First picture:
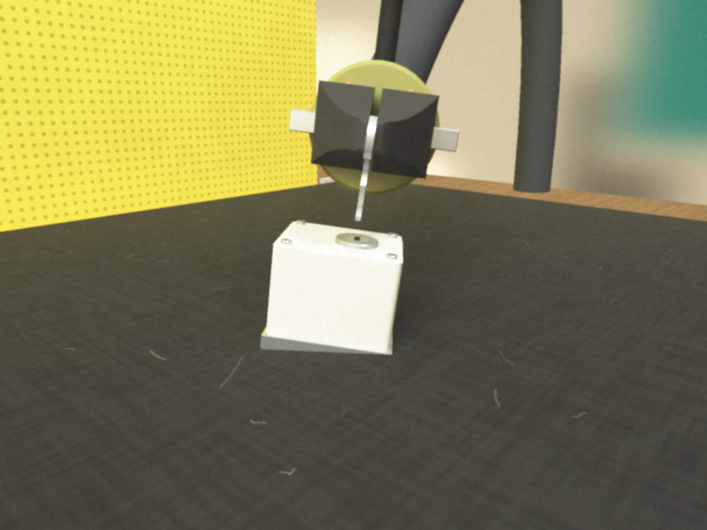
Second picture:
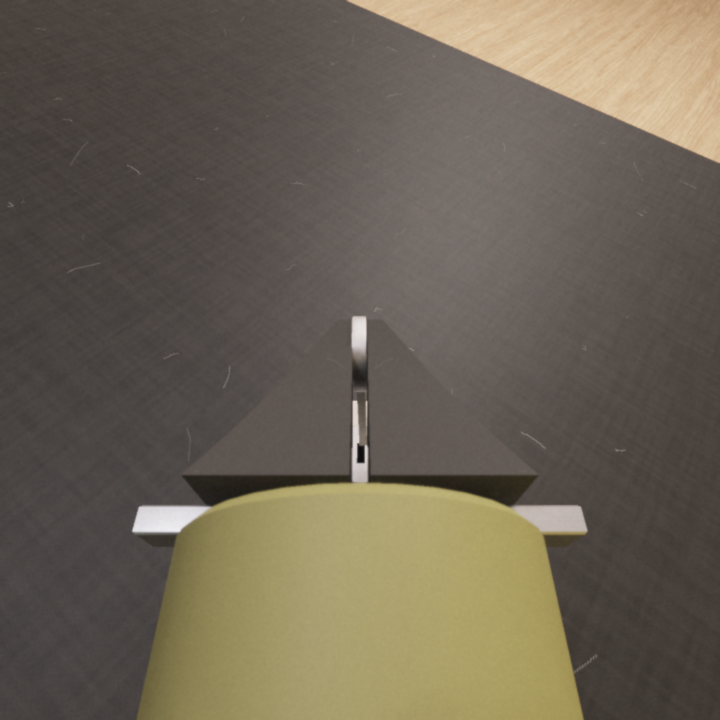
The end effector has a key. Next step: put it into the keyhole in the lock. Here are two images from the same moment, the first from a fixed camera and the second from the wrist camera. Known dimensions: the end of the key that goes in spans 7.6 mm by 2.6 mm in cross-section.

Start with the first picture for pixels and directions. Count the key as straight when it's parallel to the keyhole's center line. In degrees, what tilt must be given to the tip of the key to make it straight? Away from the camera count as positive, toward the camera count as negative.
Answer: -9.3°
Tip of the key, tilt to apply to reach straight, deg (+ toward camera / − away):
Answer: 9.3°
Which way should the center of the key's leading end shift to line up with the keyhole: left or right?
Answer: Right
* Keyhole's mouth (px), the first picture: (357, 238)
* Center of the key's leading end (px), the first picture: (358, 219)
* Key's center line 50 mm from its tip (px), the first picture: (373, 120)
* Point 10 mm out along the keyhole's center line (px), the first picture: (359, 219)
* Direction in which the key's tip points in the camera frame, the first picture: [-0.14, 0.89, 0.44]
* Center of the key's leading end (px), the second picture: (363, 441)
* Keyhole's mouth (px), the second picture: (360, 453)
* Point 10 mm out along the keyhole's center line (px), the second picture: (360, 441)
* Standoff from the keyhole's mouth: 9.8 mm
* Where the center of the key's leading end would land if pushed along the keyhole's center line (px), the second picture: (363, 453)
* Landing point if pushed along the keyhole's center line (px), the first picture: (355, 238)
